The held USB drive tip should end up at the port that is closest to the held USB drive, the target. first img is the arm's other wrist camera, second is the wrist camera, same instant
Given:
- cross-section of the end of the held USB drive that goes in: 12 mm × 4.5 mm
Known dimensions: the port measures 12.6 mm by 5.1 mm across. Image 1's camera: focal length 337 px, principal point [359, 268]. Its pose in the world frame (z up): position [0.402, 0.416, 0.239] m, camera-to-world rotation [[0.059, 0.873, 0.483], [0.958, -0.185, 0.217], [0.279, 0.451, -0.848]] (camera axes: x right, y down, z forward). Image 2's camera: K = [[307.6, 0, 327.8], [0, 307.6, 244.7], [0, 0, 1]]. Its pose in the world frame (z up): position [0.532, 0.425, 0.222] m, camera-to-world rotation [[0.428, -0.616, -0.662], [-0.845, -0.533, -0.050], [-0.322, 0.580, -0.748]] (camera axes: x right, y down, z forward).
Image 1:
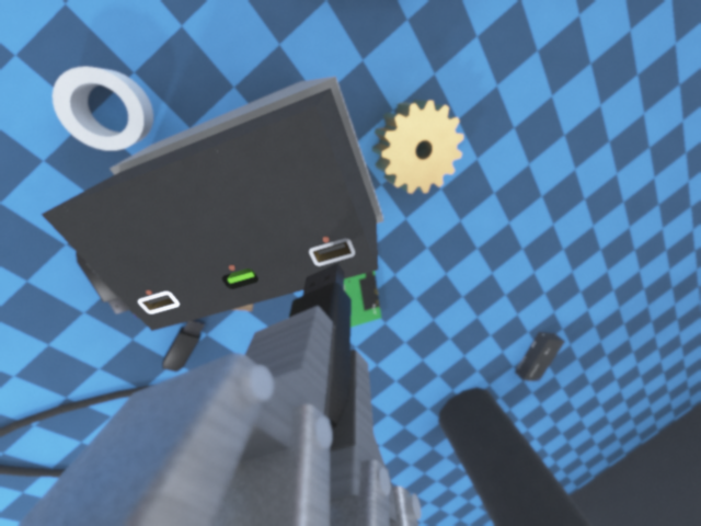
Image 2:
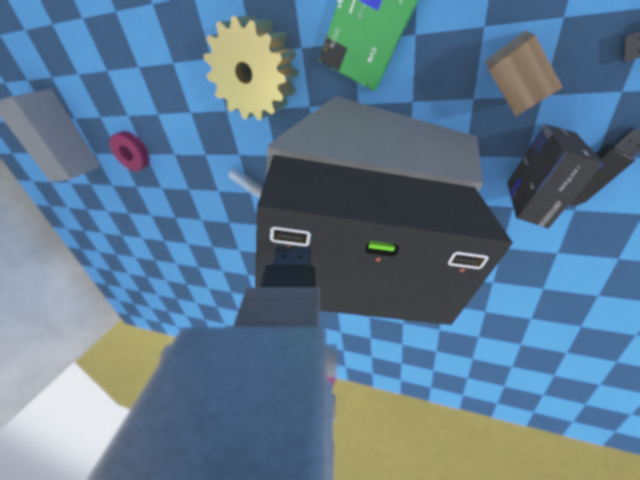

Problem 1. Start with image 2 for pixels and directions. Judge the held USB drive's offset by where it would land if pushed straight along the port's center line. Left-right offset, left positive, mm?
-2.1 mm

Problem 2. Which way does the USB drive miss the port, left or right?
right

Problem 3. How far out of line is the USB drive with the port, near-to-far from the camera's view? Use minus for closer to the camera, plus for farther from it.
-1.8 mm

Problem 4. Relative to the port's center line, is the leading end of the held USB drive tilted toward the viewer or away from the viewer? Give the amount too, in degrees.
away, 4 degrees

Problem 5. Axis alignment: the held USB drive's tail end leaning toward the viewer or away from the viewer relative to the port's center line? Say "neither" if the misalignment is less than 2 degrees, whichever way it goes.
toward

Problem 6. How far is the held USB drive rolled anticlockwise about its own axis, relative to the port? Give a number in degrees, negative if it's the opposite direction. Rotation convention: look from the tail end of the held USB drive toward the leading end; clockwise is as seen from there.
10
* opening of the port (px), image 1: [332, 252]
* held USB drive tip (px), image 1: [325, 274]
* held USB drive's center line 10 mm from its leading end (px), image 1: [322, 295]
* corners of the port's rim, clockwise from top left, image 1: [311, 251], [346, 241], [352, 253], [317, 263]
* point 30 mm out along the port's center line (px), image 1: [321, 311]
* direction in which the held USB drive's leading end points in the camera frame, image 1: [0.00, -0.61, 0.79]
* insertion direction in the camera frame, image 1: [0.03, -0.56, 0.83]
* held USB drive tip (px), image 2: [293, 251]
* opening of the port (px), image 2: [290, 236]
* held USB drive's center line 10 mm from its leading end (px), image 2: [291, 270]
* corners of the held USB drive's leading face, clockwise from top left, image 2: [276, 246], [310, 246], [311, 256], [277, 256]
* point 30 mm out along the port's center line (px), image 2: [280, 299]
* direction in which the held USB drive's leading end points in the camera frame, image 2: [0.00, -0.61, 0.79]
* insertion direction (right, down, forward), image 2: [0.01, -0.66, 0.75]
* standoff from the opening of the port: 9.7 mm
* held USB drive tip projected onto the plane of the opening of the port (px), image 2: [296, 233]
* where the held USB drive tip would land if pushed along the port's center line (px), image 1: [328, 258]
